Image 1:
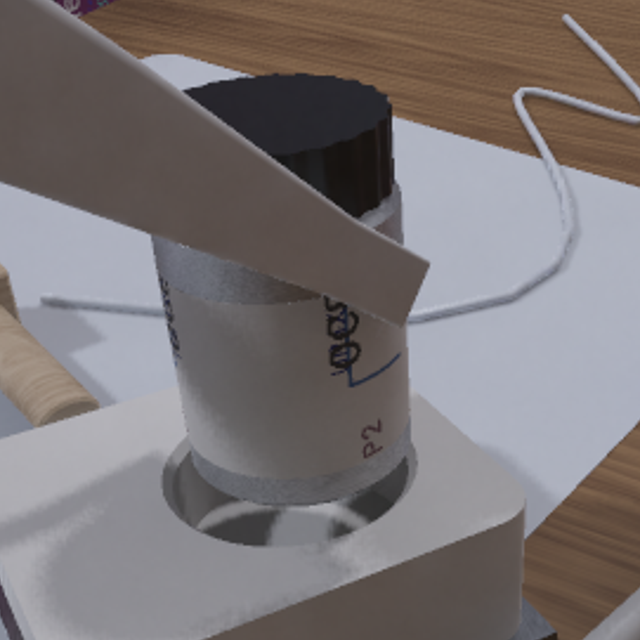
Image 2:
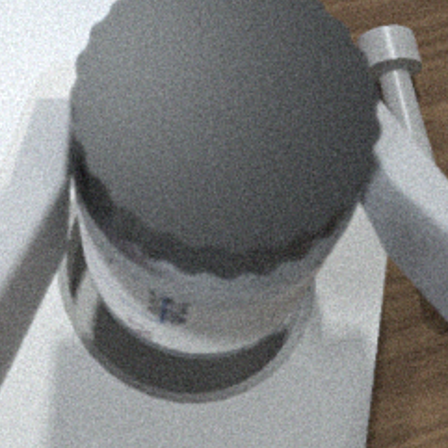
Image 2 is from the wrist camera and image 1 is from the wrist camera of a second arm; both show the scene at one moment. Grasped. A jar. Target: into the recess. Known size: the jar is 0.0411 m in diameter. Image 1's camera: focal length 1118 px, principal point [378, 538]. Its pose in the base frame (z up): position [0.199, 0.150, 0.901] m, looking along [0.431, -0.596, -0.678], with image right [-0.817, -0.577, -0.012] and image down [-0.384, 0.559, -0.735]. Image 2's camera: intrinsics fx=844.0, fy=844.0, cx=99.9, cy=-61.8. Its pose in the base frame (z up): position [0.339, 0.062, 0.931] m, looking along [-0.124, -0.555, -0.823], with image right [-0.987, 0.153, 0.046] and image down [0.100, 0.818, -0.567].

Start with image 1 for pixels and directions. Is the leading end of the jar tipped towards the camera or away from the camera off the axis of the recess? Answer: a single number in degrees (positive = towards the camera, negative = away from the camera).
0.2

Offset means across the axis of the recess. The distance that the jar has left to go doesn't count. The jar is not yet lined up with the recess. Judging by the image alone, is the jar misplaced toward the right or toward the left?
Toward the right

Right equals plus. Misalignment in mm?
2.7 mm

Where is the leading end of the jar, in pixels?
[302, 447]

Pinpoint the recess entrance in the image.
[289, 466]

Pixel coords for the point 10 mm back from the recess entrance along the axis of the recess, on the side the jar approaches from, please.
[284, 421]

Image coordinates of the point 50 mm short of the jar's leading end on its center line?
[273, 188]

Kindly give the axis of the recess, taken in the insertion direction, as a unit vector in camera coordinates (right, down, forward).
[0.05, 0.78, 0.63]

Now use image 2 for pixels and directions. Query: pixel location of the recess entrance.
[185, 257]

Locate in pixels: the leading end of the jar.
[194, 239]

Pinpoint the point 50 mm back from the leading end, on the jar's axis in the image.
[216, 132]

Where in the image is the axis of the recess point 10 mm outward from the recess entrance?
[188, 241]

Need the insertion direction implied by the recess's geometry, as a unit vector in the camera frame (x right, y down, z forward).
[0.03, 0.59, 0.81]

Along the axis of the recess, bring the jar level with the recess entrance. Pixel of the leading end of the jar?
[193, 245]

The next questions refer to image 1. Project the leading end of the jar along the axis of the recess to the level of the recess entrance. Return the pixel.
[304, 464]
